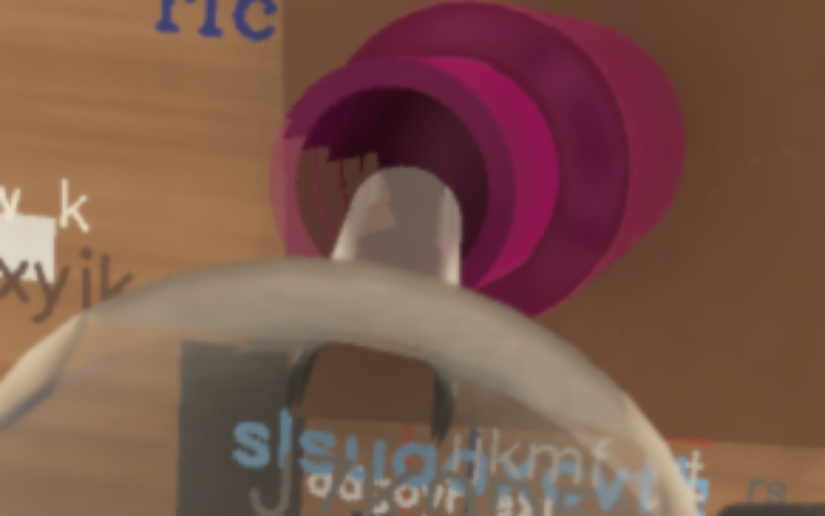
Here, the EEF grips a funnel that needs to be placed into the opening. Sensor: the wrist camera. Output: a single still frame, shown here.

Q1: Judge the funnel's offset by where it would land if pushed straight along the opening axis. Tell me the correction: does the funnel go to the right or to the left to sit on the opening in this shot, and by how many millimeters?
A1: To the left, 2.4 millimeters
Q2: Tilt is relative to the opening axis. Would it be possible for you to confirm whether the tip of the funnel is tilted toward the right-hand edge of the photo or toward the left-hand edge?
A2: It is tilted toward the left-hand edge.
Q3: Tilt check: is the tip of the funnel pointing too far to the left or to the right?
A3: left
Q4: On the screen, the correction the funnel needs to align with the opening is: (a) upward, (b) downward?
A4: (a) upward
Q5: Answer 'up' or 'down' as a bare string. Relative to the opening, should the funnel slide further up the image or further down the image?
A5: up
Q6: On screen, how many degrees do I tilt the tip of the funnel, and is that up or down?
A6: 18°, down
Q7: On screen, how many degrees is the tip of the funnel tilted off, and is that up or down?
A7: 18°, up
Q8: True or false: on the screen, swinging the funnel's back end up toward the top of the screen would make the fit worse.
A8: False
